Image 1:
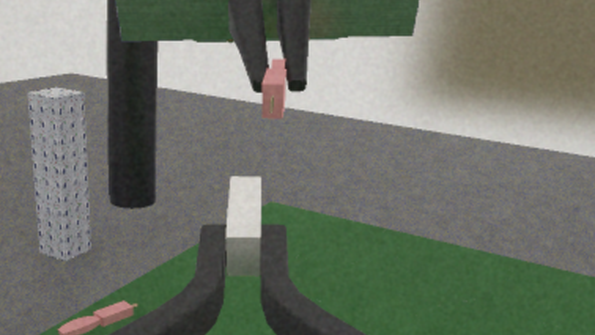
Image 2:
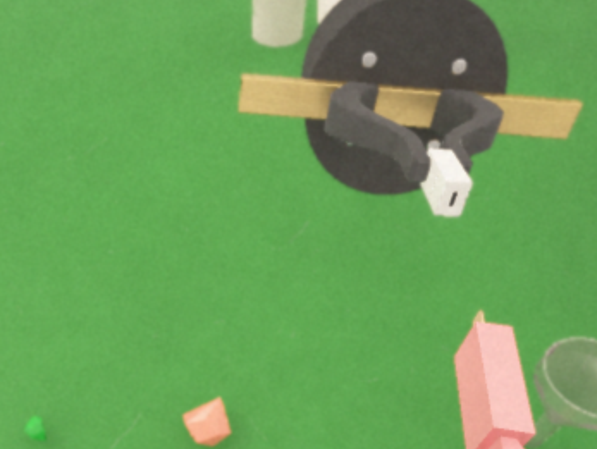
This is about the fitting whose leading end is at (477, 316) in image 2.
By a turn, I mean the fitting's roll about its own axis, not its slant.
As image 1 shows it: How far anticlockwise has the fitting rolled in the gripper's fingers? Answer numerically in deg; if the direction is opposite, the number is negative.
-1
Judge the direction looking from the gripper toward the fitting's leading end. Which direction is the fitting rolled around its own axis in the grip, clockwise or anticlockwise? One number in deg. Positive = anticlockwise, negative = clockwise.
1
